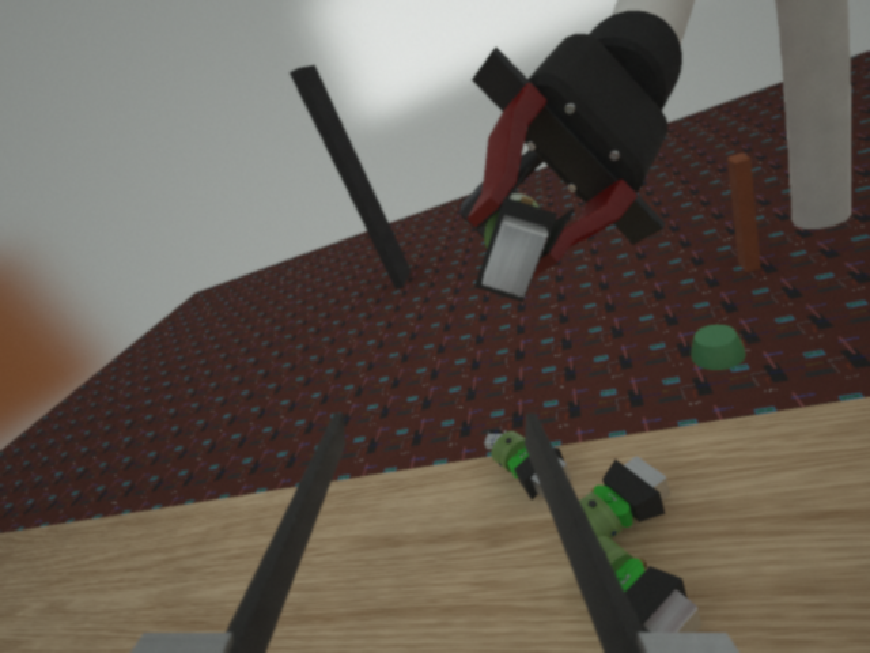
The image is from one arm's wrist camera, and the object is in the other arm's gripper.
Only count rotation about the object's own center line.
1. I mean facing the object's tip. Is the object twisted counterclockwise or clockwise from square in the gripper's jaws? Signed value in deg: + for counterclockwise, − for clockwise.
26
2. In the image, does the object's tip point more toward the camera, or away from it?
Toward
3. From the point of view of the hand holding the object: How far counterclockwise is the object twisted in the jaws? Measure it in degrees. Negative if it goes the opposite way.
-26
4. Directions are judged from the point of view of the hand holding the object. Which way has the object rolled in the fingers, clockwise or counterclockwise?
Clockwise
